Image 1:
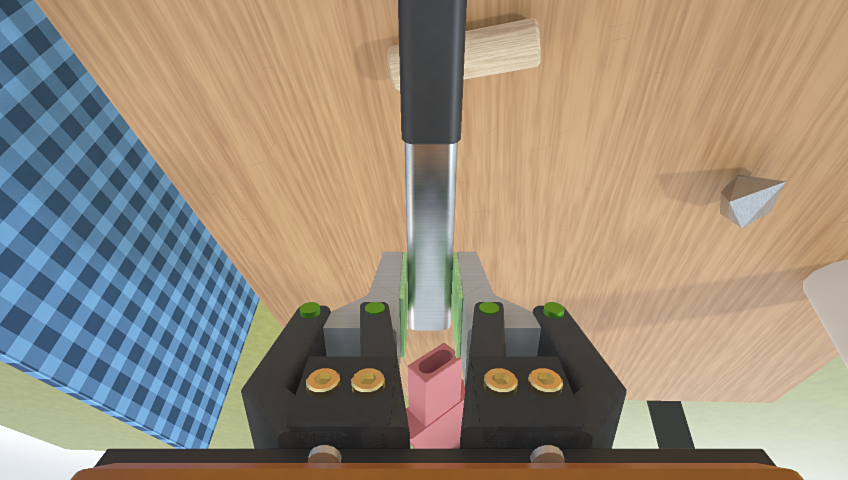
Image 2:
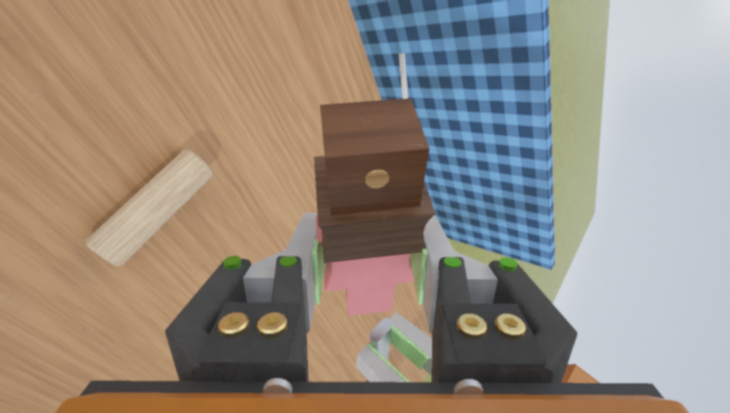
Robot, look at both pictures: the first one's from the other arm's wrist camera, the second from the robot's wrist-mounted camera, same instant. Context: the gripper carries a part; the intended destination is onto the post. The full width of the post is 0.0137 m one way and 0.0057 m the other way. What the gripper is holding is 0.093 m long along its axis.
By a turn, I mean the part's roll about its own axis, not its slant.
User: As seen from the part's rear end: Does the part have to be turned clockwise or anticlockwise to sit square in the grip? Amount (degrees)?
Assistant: 8° clockwise
